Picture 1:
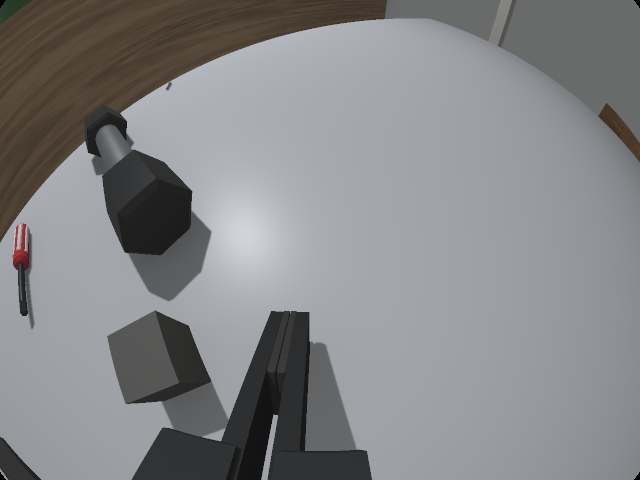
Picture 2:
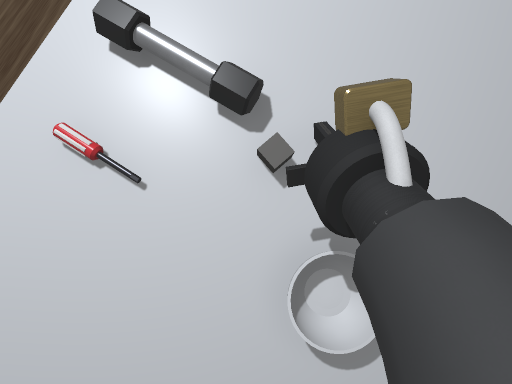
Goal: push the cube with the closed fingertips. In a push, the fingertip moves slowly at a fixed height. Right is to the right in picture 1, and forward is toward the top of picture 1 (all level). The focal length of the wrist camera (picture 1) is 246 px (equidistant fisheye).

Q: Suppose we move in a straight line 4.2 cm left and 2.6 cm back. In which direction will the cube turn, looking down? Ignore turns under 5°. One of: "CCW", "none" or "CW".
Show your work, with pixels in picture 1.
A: The push goes from [291, 331] to [185, 384].
In picture 1, it goes mostly left.
The center of mass is at [158, 361]. Projected to the push's height, it's at [164, 362].
The push's line passes below the center of mass.
Pushing left, below the center of mass, turns it clockwise.
Answer: CW
